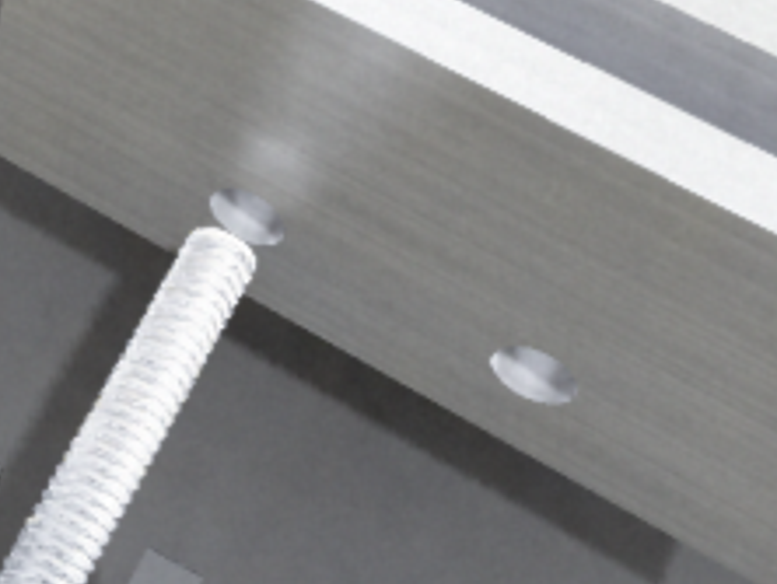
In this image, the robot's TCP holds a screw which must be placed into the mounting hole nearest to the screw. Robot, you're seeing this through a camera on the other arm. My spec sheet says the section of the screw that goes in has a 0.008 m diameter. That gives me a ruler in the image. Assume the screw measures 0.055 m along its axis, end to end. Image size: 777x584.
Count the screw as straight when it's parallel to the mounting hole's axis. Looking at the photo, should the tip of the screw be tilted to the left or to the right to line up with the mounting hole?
To the right.

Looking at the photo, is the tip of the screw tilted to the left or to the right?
To the left.

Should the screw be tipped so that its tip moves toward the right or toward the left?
Its tip should move toward the right.
